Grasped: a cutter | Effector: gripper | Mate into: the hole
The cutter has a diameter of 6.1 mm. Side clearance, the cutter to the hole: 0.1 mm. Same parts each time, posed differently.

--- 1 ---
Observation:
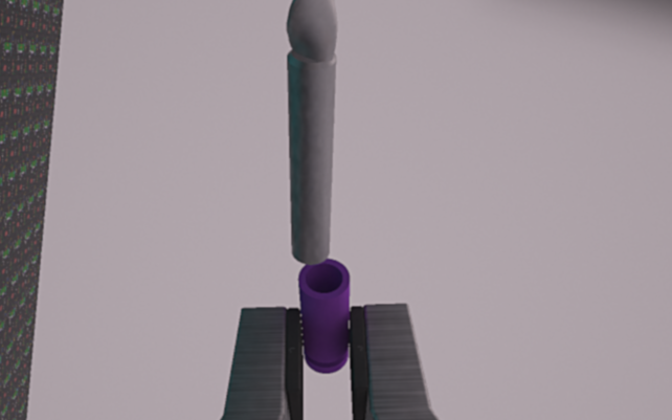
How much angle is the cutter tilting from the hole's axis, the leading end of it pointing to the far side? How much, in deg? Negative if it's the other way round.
-5

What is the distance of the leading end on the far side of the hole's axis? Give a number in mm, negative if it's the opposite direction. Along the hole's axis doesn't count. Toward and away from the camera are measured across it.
-0.1

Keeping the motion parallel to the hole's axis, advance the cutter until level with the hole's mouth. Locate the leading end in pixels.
[311, 279]

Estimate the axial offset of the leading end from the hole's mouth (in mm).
6.7 mm

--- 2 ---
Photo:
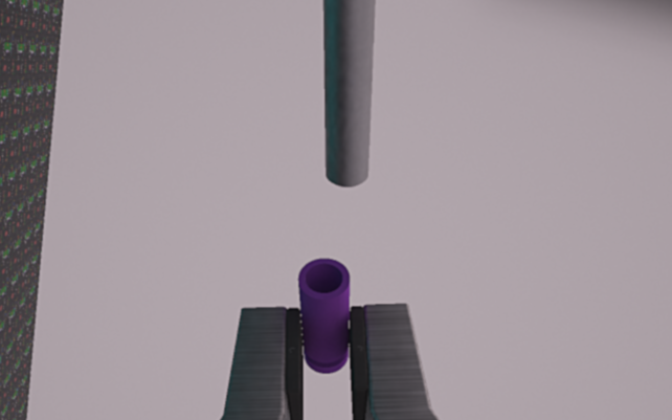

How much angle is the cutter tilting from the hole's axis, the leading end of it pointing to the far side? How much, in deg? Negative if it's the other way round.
-8

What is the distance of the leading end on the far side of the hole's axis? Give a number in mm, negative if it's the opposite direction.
0.4

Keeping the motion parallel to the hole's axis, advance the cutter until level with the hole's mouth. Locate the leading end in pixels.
[345, 276]

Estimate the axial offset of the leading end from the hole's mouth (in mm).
22.8 mm

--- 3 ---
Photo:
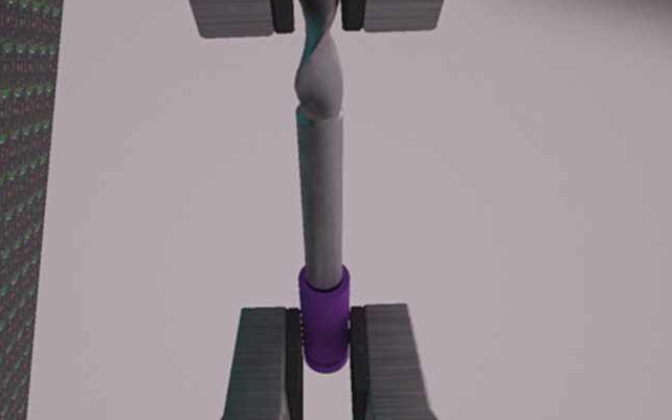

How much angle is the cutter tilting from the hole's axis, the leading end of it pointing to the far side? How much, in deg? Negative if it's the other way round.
0

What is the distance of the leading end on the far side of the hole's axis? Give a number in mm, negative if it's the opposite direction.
0.0

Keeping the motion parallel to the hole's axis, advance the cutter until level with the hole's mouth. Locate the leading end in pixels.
[324, 278]

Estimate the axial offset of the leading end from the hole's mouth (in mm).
0.4 mm

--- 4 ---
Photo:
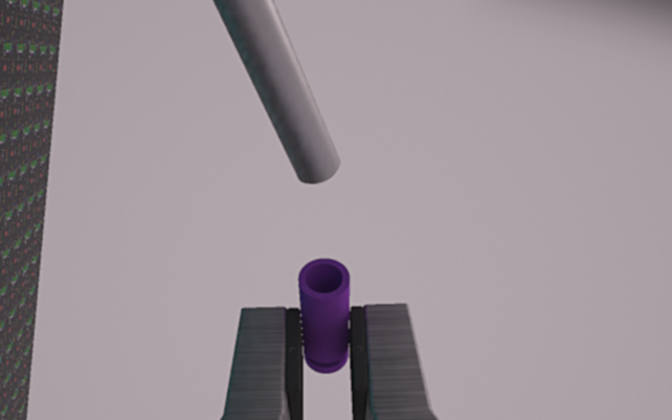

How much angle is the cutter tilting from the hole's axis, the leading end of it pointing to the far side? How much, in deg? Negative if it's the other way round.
-8

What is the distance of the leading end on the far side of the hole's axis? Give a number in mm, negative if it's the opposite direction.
-3.5

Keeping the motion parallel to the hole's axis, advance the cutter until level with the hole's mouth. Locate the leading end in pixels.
[324, 294]

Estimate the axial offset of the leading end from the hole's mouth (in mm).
27.5 mm

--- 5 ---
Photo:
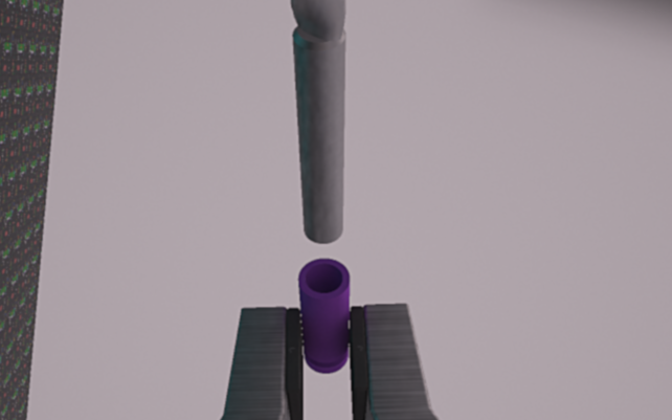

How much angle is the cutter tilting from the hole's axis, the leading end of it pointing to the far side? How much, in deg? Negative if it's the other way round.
1

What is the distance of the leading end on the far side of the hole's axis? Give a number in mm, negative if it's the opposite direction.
0.0

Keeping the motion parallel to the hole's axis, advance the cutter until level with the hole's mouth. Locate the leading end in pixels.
[324, 278]

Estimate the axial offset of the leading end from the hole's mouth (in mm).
11.8 mm
